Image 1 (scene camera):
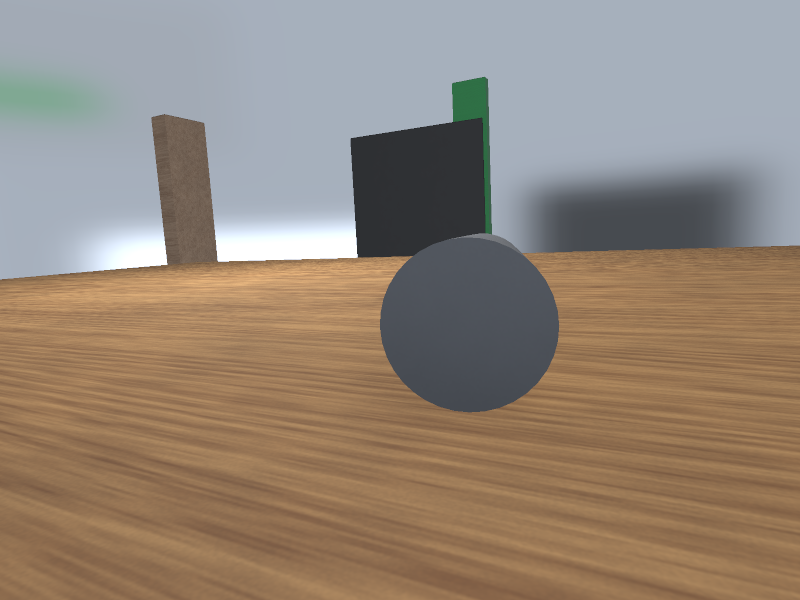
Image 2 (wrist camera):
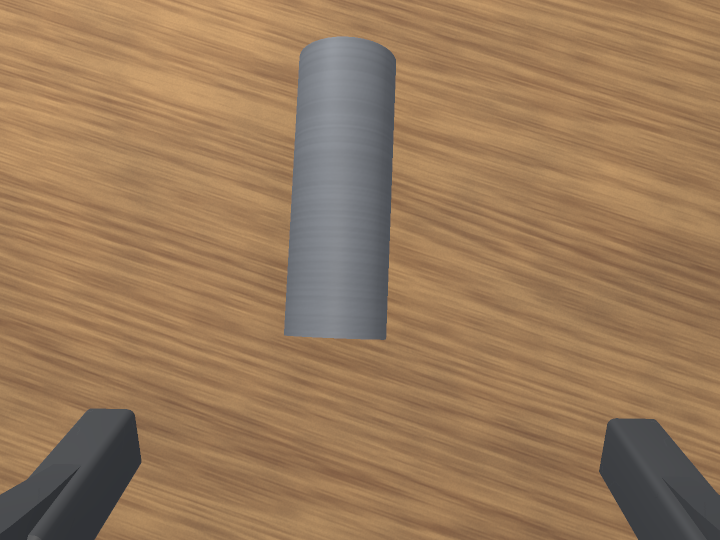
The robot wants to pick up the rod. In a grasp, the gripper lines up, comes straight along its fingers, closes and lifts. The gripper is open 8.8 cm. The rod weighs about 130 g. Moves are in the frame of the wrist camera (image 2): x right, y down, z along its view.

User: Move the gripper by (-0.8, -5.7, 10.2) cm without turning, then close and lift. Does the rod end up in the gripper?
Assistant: No.

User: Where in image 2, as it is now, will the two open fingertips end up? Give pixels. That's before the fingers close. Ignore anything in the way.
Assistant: (225, 202) and (460, 205)

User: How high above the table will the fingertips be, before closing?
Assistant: 4.0 cm

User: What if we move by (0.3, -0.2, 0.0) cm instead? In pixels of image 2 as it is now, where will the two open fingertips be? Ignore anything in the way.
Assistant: (156, 428) and (619, 437)

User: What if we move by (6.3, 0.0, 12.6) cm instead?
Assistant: (409, 346) and (621, 349)

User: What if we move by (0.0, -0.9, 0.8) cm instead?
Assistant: (154, 384) and (585, 391)
